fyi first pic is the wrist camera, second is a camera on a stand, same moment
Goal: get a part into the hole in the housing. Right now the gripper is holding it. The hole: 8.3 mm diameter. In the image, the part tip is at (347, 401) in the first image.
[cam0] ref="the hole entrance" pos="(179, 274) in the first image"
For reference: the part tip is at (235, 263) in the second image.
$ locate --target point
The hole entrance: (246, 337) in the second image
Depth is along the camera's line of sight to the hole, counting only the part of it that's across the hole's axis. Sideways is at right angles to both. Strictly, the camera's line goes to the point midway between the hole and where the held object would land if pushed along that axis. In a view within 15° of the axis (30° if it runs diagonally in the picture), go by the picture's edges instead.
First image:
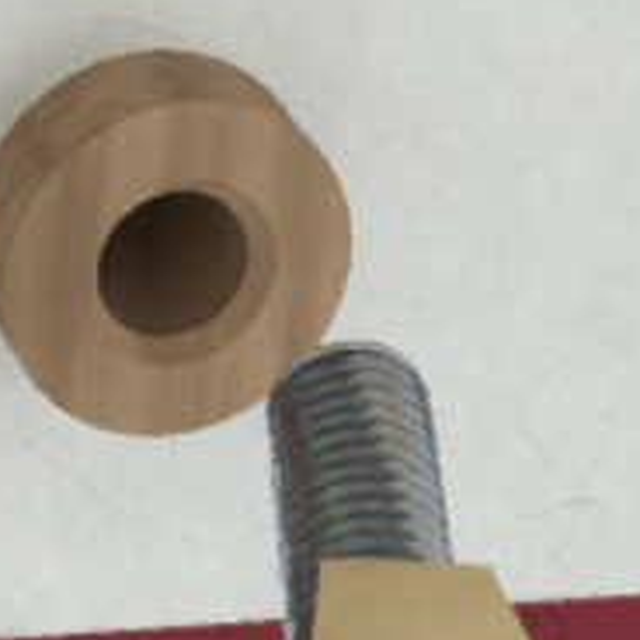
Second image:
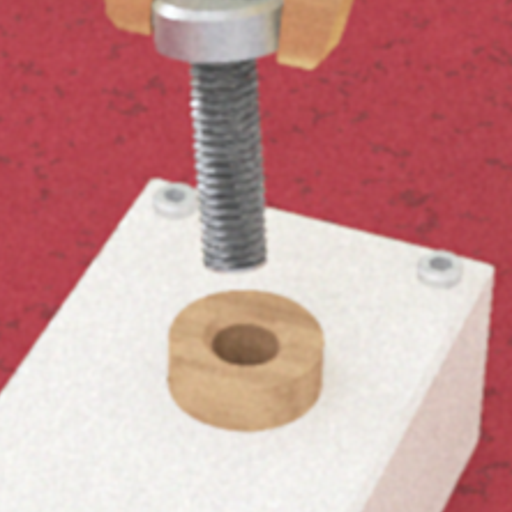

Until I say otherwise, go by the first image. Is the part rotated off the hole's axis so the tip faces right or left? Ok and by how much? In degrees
right, 18°
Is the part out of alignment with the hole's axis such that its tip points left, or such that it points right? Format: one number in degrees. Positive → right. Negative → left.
18
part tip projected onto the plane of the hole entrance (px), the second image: (232, 357)
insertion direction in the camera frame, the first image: [-0.23, -0.56, 0.80]
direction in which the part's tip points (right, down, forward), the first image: [0.03, -0.70, 0.71]
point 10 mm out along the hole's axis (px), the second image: (248, 273)
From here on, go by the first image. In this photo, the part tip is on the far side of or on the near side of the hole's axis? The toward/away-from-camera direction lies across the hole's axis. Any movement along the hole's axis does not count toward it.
far side
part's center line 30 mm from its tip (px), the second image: (220, 18)
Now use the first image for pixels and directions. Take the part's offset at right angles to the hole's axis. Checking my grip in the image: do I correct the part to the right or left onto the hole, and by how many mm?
Left, 3.0 mm
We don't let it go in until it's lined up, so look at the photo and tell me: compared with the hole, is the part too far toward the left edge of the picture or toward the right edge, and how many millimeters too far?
Toward the right edge, 3.0 mm
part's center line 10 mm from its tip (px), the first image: (362, 536)
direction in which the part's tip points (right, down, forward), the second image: [0.05, 0.94, 0.35]
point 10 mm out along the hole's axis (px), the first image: (241, 362)
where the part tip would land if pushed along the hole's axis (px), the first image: (252, 274)
